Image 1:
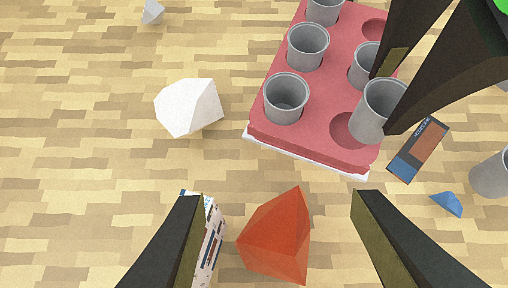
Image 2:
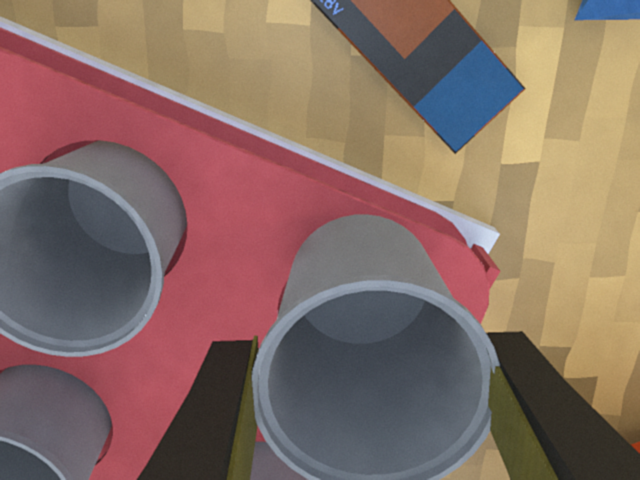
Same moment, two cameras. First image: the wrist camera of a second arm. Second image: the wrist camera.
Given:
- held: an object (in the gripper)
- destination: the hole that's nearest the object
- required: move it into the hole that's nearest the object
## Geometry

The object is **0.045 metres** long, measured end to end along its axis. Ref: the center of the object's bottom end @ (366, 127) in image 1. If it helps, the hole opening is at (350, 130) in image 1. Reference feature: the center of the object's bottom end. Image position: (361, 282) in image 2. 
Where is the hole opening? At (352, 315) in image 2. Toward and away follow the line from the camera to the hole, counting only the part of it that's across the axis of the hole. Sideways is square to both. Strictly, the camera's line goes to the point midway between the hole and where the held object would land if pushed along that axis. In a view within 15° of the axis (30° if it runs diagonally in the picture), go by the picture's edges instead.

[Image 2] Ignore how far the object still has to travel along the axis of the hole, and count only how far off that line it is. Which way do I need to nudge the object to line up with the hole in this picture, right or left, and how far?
Left, 3 mm
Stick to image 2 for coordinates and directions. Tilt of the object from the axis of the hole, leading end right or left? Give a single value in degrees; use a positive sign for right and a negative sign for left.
1
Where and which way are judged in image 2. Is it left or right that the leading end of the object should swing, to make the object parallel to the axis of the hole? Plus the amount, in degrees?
1° left
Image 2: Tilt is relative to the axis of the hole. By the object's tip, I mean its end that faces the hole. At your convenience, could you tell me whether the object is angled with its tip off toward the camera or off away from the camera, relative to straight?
Away
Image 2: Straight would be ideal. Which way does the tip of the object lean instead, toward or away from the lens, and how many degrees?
Away from the lens, 2°
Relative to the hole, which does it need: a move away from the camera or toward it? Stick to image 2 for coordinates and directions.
away
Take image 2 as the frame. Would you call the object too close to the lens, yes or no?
Yes
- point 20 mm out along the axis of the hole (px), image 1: (357, 119)
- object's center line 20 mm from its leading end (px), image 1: (376, 115)
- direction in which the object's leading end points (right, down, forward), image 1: [-0.04, 0.44, 0.90]
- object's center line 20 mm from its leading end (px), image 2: (366, 322)
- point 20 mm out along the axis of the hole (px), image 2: (358, 359)
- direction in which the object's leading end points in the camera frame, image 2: [0.02, -0.33, 0.94]
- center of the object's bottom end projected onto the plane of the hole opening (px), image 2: (358, 270)
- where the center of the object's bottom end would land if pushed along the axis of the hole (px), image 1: (364, 131)
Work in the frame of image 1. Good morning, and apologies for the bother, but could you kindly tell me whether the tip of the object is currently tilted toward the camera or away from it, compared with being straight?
Toward
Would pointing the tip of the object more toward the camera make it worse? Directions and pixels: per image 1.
Yes
